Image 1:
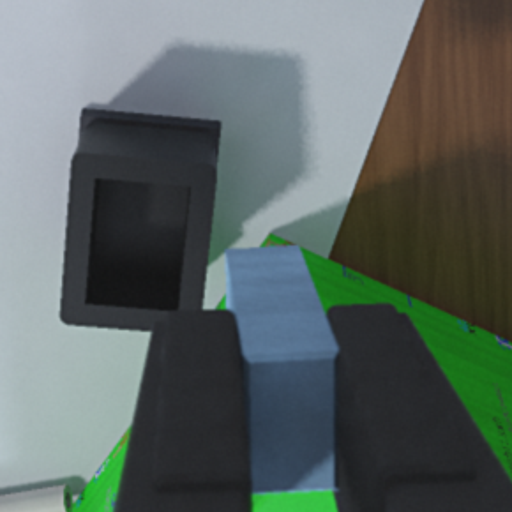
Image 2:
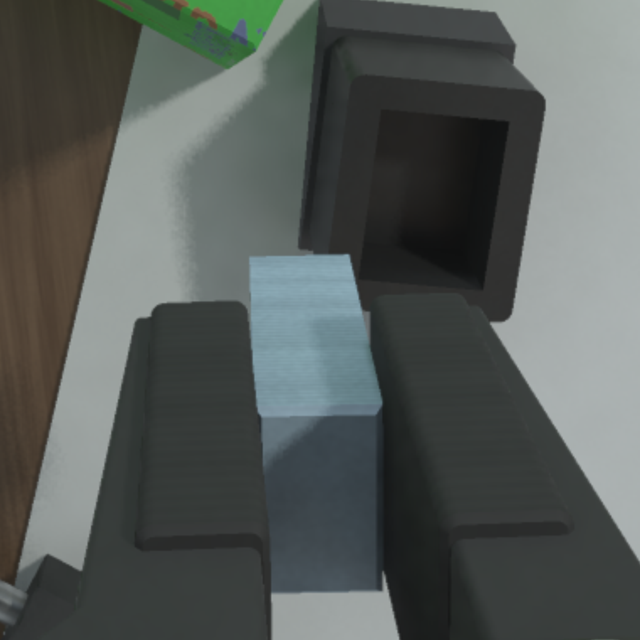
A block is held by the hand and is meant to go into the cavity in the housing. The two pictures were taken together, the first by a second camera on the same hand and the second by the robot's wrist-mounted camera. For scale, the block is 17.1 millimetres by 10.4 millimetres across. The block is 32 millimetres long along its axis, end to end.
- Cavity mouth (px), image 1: (137, 246)
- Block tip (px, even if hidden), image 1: (262, 301)
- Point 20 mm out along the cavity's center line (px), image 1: (130, 294)
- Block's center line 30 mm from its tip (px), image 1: (290, 418)
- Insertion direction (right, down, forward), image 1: [-0.03, -0.21, 0.98]
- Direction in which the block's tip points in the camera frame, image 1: [-0.06, -0.21, 0.98]
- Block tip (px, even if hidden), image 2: (300, 329)
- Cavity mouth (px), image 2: (432, 201)
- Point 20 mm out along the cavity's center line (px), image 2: (464, 264)
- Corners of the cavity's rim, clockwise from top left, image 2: (381, 109), (509, 121), (483, 290), (358, 279)
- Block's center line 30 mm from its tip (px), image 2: (318, 492)
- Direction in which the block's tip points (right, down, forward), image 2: [0.01, -0.20, 0.98]
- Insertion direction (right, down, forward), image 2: [-0.02, -0.21, 0.98]
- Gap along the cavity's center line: 30 mm
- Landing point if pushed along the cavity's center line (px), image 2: (282, 224)
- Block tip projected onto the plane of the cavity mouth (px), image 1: (249, 228)
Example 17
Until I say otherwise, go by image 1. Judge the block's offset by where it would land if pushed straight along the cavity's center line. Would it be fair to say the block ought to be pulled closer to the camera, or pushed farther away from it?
pushed
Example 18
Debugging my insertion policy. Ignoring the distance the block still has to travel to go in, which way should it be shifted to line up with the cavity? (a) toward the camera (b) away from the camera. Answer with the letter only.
b
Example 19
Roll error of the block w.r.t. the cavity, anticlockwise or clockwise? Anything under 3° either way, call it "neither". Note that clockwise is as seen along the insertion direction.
Anticlockwise
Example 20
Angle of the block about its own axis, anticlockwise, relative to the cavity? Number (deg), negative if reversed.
7
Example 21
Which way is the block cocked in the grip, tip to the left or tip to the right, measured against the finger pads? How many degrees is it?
Left, 2°
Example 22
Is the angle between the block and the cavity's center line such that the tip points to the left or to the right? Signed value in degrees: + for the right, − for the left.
-2
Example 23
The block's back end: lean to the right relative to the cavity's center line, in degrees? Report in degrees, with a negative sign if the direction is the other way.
2
